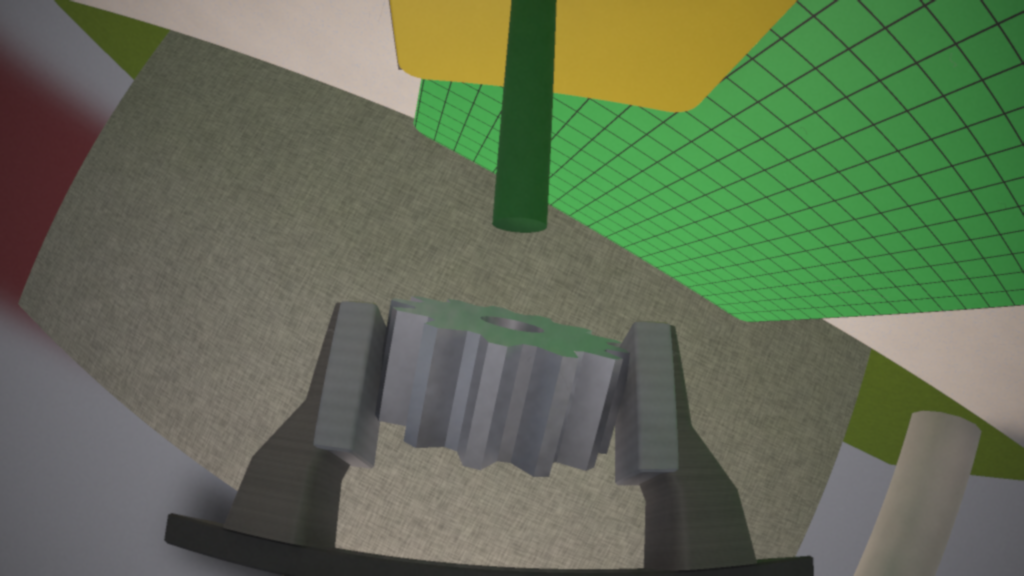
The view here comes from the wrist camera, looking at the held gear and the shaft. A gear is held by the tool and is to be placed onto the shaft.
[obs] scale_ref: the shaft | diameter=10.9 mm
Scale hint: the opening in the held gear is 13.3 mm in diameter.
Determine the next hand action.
Tilt the gear's tail end 8° right and 13° towards the camera, pivoting on its leading end. Move the gear 0.0057 m towards the camera. Then push it straight on.
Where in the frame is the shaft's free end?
(519, 225)
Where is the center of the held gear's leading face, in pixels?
(512, 324)
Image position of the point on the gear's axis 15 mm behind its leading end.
(497, 394)
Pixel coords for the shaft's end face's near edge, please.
(520, 217)
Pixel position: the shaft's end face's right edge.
(547, 227)
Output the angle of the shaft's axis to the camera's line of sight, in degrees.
74
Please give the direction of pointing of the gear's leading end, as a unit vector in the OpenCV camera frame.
[0.21, -0.98, -0.07]
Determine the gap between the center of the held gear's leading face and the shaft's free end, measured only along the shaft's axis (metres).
0.0190
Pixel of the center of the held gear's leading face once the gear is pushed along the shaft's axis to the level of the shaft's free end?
(518, 232)
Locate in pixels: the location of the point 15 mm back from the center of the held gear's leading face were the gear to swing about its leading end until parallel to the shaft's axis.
(507, 398)
